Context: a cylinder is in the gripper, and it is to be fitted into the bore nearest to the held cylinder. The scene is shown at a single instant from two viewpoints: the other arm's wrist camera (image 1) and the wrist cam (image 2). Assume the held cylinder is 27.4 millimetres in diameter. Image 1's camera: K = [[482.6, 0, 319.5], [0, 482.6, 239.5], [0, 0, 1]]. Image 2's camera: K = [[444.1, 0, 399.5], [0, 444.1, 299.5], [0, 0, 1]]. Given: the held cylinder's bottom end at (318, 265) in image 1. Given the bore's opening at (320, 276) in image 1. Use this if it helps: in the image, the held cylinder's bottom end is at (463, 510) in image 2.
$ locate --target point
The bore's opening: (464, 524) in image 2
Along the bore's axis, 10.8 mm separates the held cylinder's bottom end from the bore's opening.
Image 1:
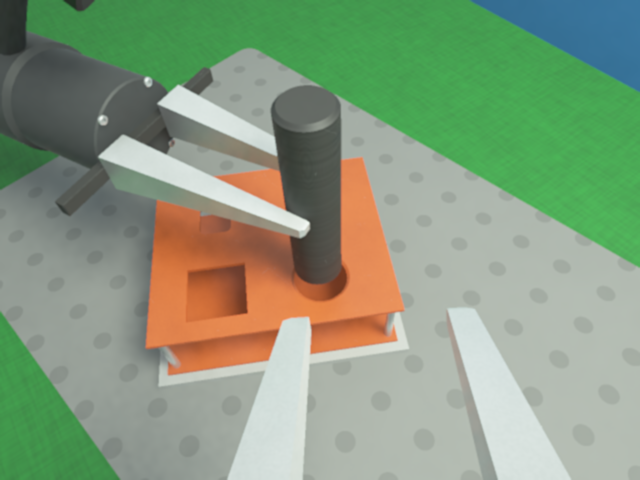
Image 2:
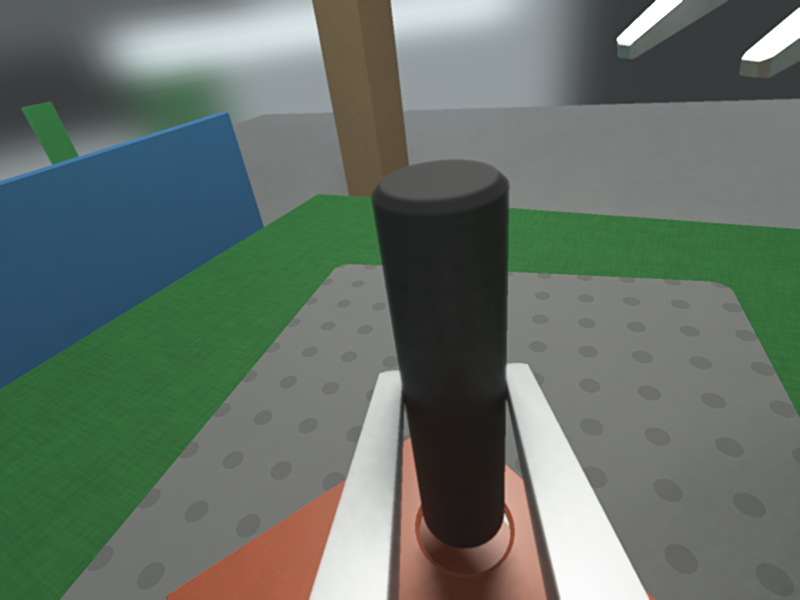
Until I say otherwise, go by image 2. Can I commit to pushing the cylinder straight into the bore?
Yes. It's lined up and straight, so push it straight in.
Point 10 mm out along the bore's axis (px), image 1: (319, 267)
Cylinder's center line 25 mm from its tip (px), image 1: (316, 240)
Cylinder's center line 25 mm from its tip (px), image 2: (459, 464)
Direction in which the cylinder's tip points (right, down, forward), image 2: [0.12, 0.83, 0.54]
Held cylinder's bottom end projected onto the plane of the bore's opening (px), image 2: (464, 528)
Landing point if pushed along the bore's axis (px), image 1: (318, 275)
